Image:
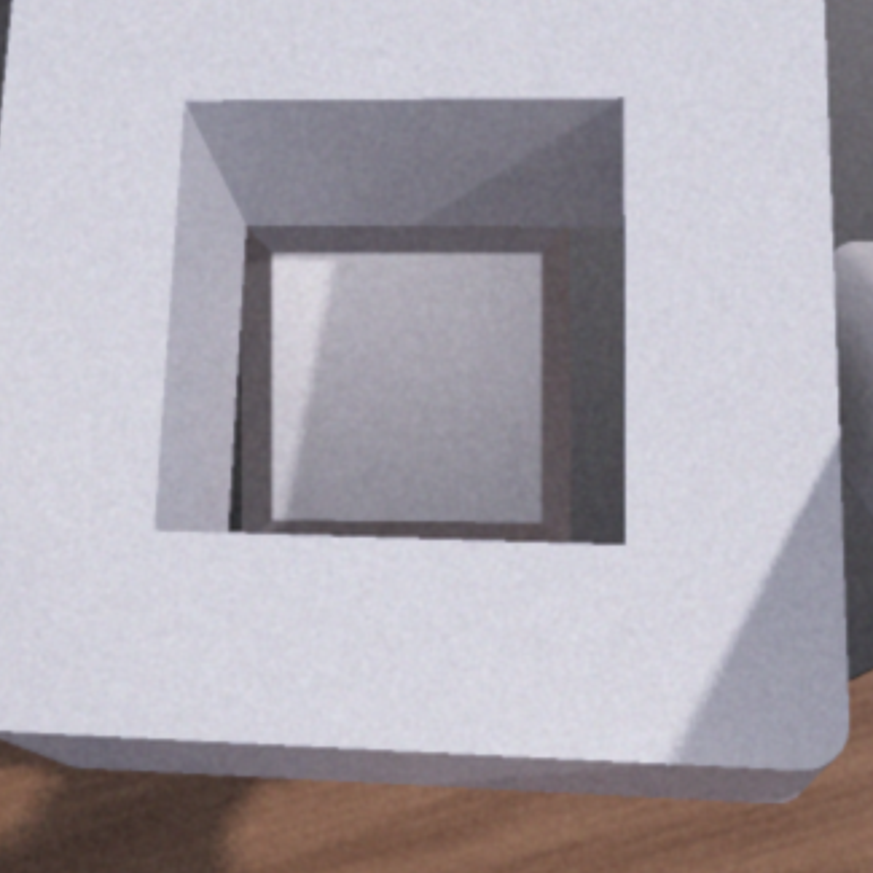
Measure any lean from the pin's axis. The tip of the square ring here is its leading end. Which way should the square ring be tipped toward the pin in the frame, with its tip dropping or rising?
rising
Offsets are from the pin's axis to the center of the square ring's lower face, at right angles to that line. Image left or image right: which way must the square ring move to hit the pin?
Image left
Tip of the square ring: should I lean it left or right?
Left.
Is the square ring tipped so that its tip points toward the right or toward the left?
Its tip points toward the right.
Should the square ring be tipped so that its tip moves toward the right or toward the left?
Its tip should move toward the left.
